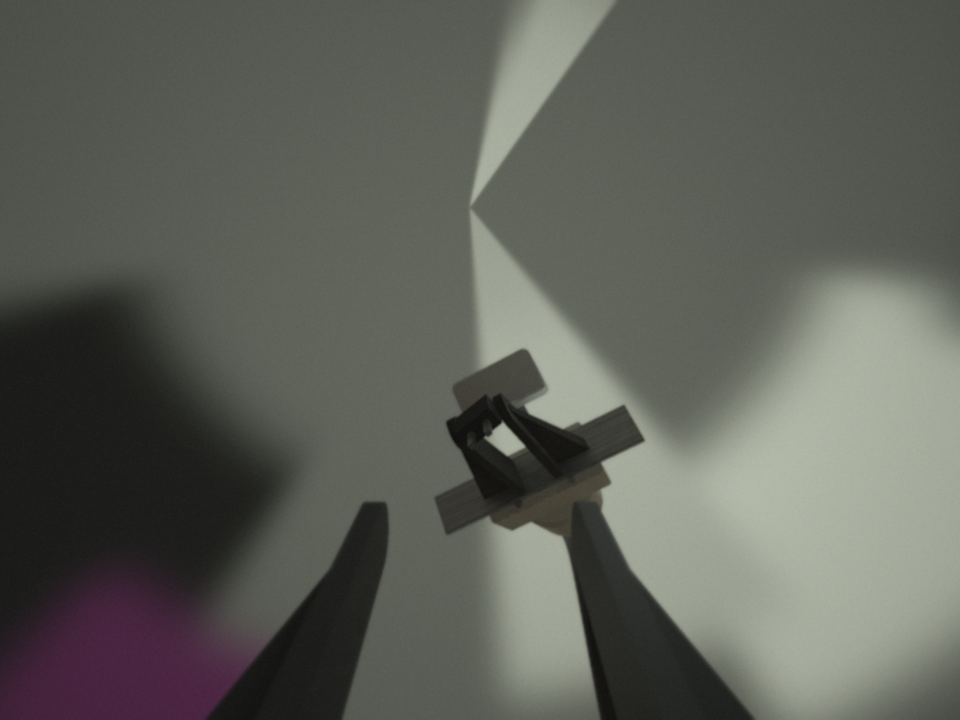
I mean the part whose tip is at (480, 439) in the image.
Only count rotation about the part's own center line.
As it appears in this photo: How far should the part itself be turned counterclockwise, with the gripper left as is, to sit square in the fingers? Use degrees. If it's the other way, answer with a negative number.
-11

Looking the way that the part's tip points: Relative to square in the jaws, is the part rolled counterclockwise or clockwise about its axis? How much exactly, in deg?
Clockwise, 11°

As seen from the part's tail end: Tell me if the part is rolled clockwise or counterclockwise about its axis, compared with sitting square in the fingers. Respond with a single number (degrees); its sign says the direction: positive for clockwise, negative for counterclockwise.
11

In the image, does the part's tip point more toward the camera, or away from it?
Toward
